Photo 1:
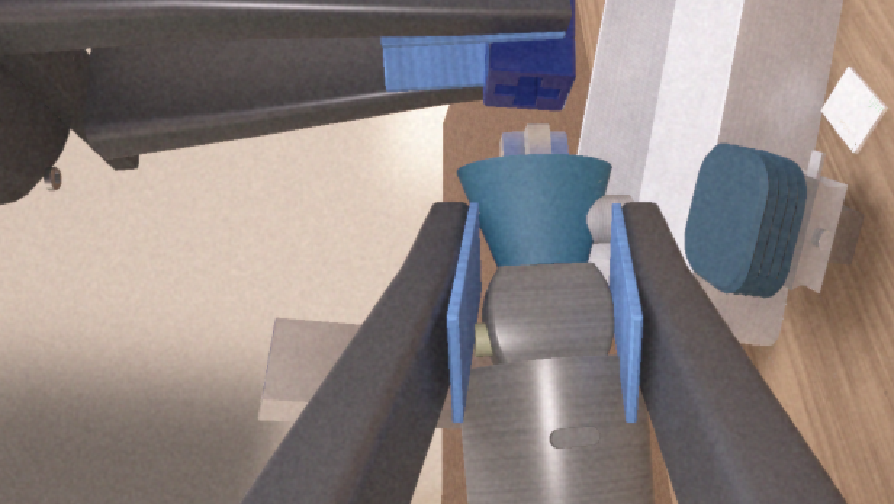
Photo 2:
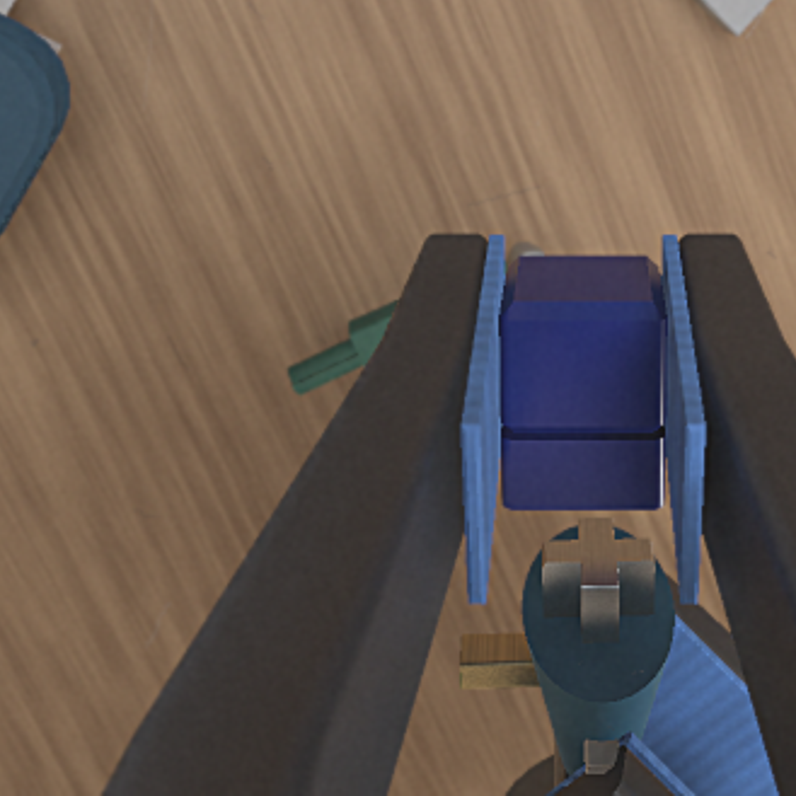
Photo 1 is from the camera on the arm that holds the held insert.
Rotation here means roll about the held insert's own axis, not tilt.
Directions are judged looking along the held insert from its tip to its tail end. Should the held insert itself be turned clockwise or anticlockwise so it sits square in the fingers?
clockwise
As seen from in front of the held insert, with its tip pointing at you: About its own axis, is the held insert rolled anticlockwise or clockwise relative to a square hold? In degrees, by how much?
anticlockwise, 10°
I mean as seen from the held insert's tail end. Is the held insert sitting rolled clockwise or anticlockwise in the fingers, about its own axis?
clockwise
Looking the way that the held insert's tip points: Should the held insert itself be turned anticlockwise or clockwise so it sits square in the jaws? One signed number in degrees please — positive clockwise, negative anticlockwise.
-10
